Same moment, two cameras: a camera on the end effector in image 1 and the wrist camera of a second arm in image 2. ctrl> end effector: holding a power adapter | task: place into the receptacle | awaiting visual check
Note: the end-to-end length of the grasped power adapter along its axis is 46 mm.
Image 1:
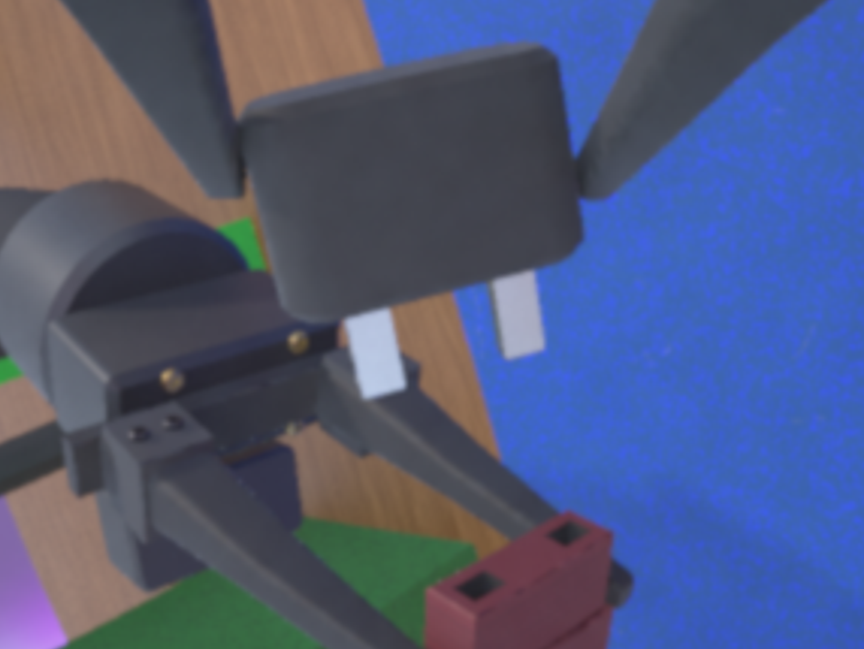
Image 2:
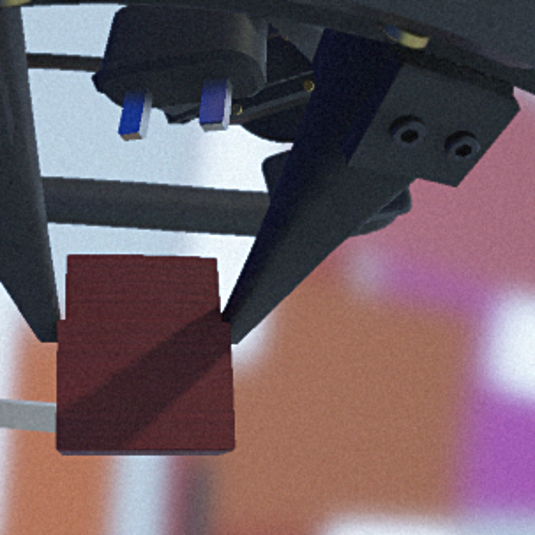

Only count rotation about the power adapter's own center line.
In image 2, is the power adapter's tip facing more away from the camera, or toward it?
toward
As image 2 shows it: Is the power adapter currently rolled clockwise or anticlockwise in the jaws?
clockwise
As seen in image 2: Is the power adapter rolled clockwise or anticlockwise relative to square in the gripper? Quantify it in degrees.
9° clockwise
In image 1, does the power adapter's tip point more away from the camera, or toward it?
away
